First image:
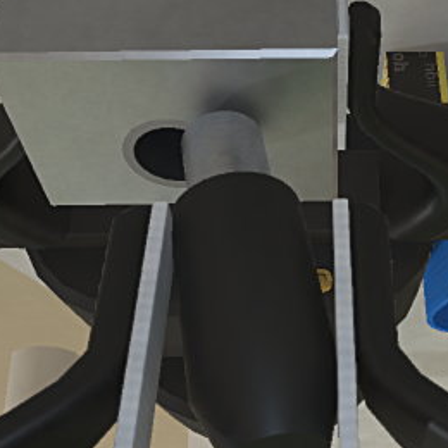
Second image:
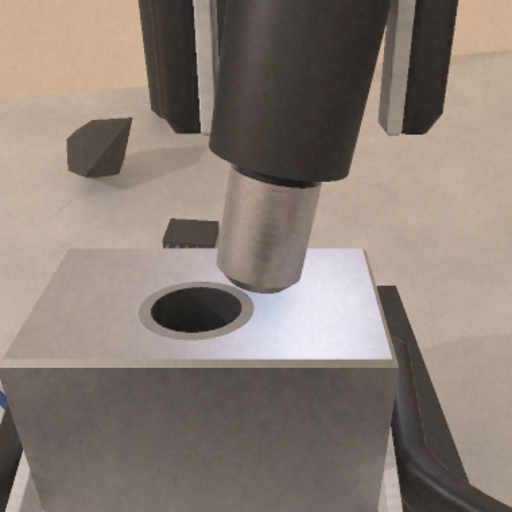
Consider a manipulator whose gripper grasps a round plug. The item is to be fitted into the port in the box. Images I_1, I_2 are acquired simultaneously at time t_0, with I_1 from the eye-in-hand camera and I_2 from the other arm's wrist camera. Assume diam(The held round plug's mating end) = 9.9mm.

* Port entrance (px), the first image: (174, 155)
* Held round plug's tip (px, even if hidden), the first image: (221, 134)
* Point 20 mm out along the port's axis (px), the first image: (158, 286)
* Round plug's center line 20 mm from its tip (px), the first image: (243, 260)
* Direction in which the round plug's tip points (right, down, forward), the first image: [-0.22, -0.78, 0.59]
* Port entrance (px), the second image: (196, 308)
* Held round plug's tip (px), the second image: (256, 280)
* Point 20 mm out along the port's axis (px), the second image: (180, 119)
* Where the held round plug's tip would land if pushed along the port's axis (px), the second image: (256, 288)
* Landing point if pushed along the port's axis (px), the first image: (221, 127)
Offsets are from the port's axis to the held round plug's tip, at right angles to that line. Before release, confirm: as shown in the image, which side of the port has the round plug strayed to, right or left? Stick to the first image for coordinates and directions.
Right
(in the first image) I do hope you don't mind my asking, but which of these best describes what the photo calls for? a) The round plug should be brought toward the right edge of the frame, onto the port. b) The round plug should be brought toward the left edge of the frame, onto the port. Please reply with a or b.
b
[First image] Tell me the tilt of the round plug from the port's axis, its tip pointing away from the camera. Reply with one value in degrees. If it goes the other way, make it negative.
+6
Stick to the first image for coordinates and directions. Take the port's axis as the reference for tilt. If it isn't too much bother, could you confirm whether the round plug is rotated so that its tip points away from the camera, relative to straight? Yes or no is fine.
Yes
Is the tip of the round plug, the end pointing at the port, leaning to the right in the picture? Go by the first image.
No
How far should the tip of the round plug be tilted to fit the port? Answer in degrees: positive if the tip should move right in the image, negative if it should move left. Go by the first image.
+10°
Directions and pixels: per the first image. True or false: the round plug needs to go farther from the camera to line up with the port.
True
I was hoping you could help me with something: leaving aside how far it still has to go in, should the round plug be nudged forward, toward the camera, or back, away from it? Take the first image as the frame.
back
